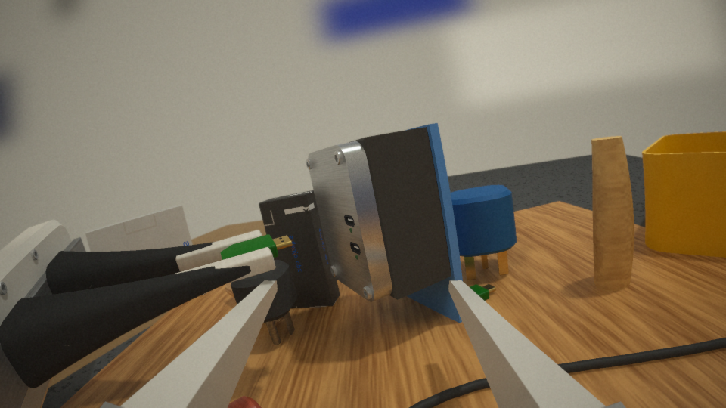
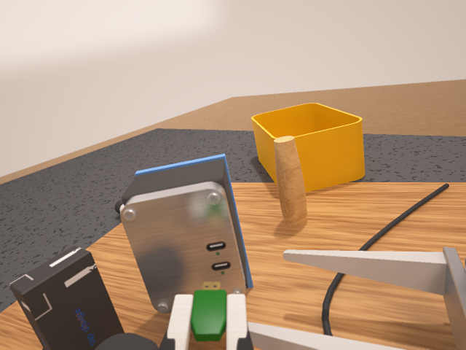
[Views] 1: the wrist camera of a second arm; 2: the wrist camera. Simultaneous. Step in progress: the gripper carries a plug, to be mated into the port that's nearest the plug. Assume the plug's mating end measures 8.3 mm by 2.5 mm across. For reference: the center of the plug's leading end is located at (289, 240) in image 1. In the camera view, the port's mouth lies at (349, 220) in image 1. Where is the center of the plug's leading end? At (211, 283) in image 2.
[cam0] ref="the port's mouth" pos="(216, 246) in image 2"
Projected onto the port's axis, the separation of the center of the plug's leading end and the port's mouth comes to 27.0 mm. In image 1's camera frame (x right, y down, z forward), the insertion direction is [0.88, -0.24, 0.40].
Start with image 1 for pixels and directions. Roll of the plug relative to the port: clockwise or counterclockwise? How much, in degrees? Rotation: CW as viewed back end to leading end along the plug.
Clockwise, 11°
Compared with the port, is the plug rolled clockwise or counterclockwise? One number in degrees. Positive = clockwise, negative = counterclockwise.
11
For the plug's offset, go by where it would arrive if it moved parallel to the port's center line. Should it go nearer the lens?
Yes
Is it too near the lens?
No
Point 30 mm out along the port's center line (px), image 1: (283, 239)
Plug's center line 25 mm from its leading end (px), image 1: (231, 256)
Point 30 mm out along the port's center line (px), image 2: (214, 284)
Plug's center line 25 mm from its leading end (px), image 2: (208, 328)
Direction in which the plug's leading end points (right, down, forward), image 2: [-0.02, -0.35, 0.94]
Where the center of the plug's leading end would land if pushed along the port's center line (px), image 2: (213, 249)
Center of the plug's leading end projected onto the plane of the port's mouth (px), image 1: (348, 223)
